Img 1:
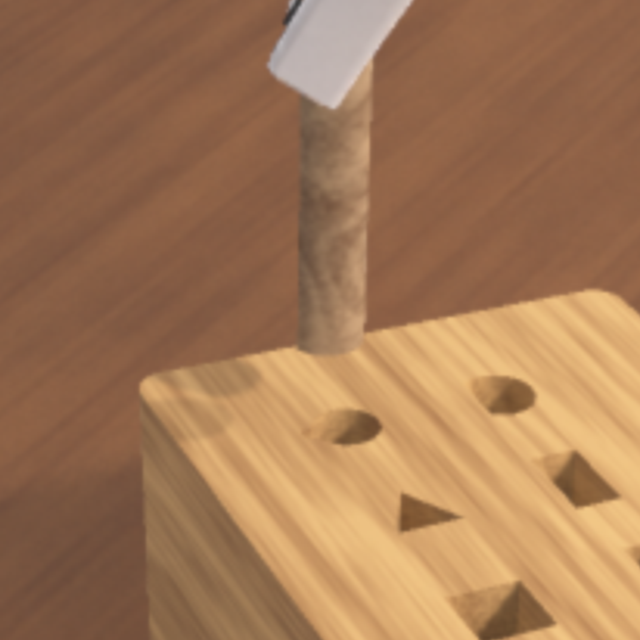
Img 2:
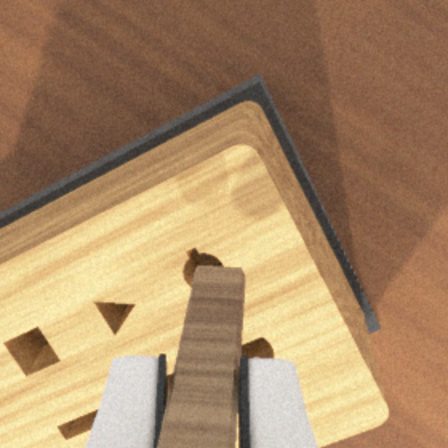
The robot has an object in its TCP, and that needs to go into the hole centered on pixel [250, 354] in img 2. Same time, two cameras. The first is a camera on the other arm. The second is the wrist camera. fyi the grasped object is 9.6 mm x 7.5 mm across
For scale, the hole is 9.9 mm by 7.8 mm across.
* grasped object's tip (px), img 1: [323, 336]
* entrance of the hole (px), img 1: [497, 395]
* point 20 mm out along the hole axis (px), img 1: [504, 251]
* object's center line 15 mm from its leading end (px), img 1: [325, 223]
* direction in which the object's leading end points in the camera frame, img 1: [-0.10, 0.82, 0.57]
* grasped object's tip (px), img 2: [219, 279]
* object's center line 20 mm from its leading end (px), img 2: [212, 331]
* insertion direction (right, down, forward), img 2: [0.11, -0.41, 0.91]
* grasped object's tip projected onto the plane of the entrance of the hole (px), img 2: [222, 259]
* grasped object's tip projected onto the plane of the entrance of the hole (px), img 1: [323, 409]
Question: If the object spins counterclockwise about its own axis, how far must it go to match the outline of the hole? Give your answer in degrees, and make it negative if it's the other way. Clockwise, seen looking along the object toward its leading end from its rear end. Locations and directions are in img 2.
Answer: 29
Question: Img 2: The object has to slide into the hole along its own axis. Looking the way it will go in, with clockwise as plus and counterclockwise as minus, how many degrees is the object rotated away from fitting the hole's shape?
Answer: +29°
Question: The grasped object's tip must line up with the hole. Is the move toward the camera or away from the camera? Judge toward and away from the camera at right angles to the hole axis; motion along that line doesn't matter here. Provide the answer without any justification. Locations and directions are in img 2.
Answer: away
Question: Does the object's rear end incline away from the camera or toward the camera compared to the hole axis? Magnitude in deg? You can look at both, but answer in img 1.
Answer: 0 degrees
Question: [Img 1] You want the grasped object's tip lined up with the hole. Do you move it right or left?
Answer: right
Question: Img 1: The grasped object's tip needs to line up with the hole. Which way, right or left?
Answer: right
